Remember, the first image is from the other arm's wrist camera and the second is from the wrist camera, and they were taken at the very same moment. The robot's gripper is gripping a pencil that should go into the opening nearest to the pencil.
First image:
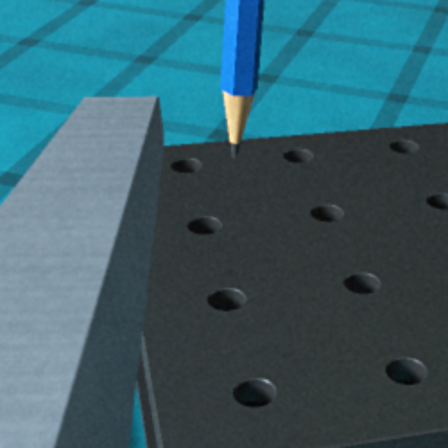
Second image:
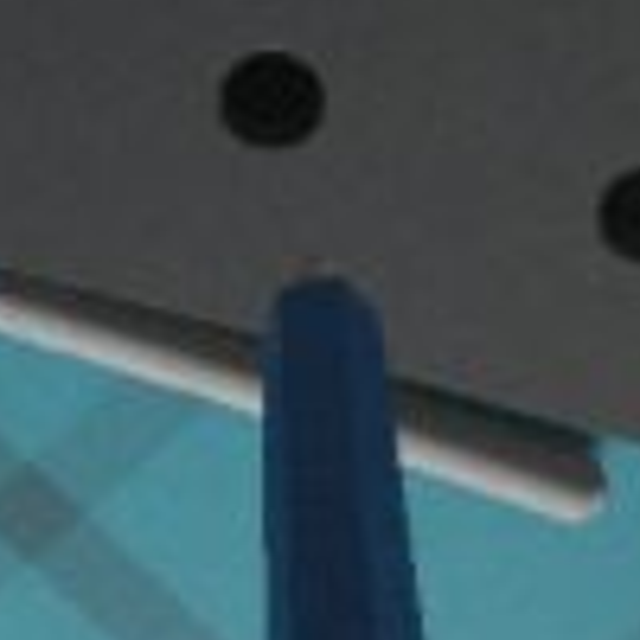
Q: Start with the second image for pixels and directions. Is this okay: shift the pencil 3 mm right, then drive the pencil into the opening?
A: Not yet. That move goes the wrong way. Tilt the pencil's rear end 3.2 deg to the far side, pivoting on its leading end. Move the pencil 3 mm left. Then slide it straight in.
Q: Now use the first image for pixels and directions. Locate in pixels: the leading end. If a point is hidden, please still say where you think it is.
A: (234, 157)
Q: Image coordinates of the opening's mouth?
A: (226, 299)
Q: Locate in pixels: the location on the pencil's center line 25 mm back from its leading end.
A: (242, 40)
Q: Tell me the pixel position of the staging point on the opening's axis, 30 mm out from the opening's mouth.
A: (226, 179)
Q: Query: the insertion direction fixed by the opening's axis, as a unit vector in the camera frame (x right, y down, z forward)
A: [-0.04, 0.88, 0.47]
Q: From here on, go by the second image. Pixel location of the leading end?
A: (315, 257)
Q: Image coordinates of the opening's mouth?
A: (271, 99)
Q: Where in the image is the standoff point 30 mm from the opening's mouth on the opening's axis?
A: (264, 226)
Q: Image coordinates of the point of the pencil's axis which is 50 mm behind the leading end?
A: (337, 552)
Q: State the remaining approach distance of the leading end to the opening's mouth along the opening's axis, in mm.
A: 37 mm
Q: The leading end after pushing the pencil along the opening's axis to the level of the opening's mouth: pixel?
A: (315, 98)
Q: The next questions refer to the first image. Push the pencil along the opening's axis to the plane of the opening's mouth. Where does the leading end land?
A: (234, 307)
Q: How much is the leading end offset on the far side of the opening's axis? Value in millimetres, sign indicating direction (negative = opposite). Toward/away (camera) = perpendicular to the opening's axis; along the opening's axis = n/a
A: -3
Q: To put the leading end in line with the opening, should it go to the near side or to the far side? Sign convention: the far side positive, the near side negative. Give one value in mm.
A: 3
